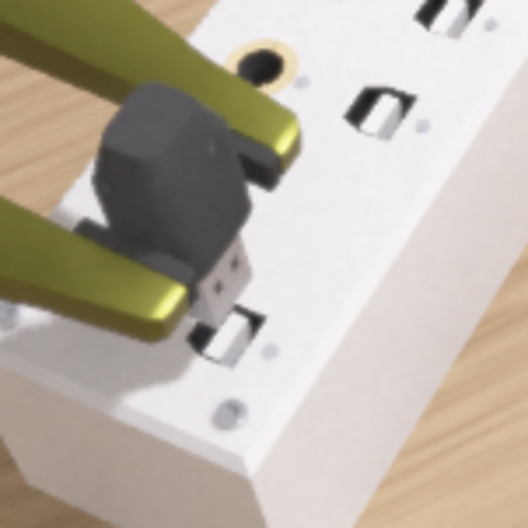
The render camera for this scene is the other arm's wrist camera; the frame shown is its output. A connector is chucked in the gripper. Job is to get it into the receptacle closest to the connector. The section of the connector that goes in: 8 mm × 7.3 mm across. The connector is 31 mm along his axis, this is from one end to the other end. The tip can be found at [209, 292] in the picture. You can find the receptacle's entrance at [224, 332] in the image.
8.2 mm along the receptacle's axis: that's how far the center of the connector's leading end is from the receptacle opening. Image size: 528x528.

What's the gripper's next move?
It's lined up and straight, so push it straight in.
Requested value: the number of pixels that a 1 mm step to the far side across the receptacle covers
6.9
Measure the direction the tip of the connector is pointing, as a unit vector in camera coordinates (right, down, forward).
[0.10, 0.58, 0.81]
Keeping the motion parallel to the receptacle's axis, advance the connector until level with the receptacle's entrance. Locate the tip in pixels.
[223, 331]
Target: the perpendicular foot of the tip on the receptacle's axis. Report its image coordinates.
[210, 293]
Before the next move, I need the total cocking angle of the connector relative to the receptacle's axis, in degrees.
0.3 degrees
